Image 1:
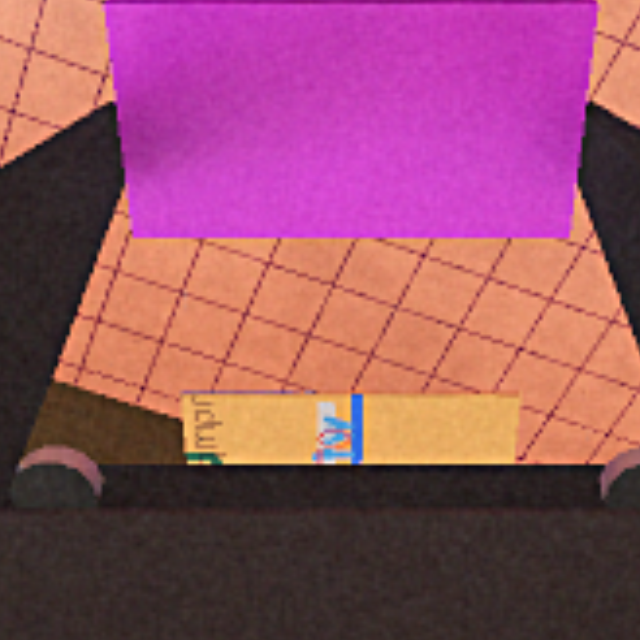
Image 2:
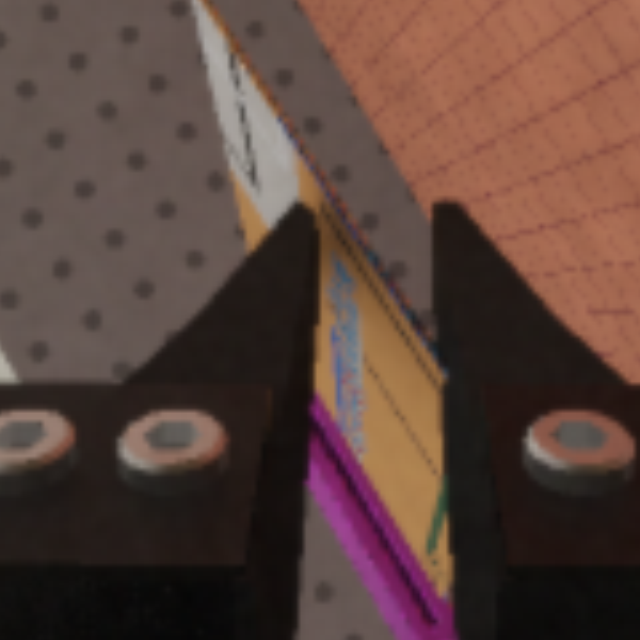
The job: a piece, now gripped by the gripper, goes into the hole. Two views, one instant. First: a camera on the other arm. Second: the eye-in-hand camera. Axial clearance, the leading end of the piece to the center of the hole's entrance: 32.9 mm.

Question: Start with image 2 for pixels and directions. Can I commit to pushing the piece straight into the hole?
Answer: Yes. It's lined up and straight, so guide it straight in.
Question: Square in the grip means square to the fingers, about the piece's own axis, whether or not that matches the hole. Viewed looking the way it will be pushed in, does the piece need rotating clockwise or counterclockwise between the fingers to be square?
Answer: clockwise
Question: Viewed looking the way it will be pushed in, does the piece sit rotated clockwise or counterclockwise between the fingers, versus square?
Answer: counterclockwise
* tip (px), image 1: (350, 393)
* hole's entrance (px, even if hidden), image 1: (351, 222)
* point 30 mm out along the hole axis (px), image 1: (351, 379)
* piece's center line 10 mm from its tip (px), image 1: (350, 438)
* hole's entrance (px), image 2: (351, 484)
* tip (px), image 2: (347, 437)
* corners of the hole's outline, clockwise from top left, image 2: (274, 361), (281, 357), (436, 618), (429, 623)
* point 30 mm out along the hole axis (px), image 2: (348, 441)
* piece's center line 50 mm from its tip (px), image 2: (341, 329)
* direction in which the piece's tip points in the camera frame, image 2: [0.00, 0.45, 0.89]
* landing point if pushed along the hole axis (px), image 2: (351, 484)
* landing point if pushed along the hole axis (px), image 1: (350, 222)
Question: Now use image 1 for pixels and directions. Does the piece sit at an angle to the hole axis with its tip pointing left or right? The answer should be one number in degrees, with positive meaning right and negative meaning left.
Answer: 0
